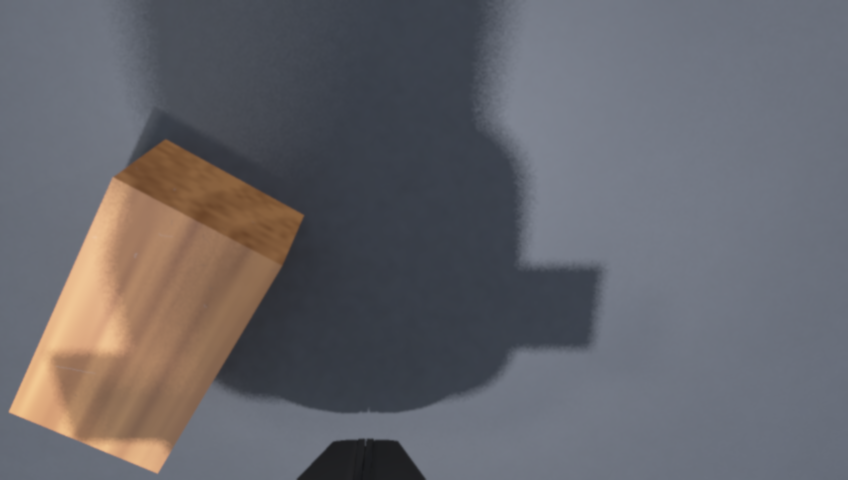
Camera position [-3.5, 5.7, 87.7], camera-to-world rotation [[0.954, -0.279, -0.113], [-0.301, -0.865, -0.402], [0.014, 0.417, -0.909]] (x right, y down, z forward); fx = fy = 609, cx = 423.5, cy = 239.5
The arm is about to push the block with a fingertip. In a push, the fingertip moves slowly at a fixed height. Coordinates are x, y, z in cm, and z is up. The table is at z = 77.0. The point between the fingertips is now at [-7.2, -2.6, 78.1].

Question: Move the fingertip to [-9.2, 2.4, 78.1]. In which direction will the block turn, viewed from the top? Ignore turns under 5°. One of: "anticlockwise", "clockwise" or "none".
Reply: anticlockwise
